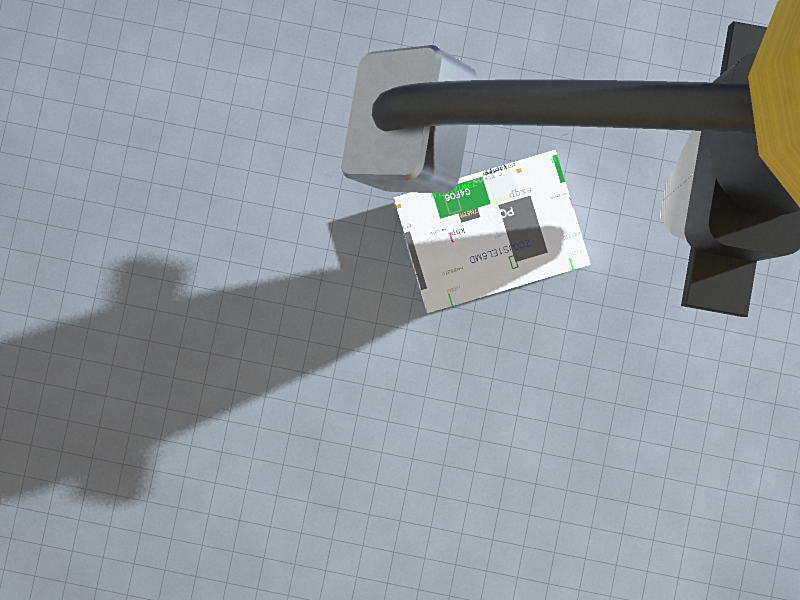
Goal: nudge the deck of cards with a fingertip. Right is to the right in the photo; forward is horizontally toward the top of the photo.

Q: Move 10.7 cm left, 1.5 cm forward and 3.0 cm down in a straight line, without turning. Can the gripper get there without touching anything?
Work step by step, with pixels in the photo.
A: Path of the gripper's tip: (668, 202) to (441, 182)
Height above the table: 4.2 cm to 1.2 cm
After 9.3 cm, a finger hits the deck of cards at (483, 186).
Answer: No.
